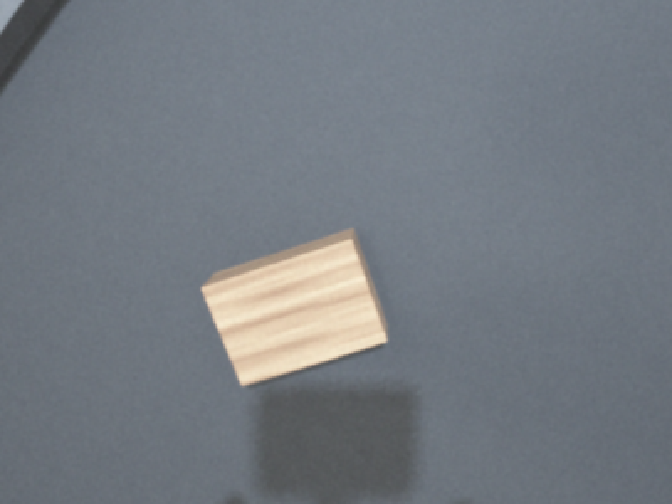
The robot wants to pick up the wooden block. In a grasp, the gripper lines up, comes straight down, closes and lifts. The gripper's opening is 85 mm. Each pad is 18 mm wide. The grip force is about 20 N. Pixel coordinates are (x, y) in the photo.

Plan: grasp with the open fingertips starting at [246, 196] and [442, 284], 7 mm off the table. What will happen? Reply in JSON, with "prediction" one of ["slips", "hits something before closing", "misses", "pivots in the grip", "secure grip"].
{"prediction": "slips"}
